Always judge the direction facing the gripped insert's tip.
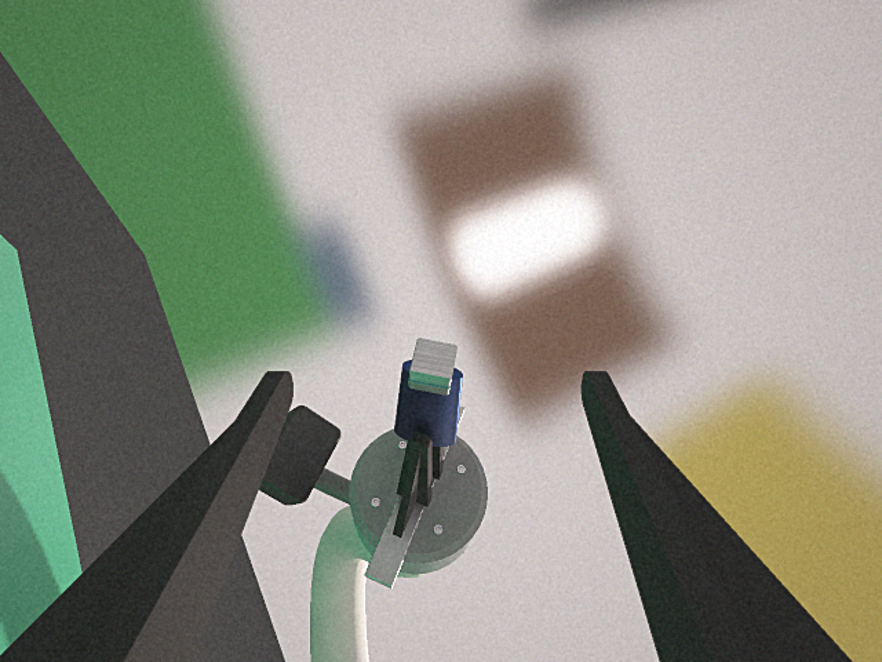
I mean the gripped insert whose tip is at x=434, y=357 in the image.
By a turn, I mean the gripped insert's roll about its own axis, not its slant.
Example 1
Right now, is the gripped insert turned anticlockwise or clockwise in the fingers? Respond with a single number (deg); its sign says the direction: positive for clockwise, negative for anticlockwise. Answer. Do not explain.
-11
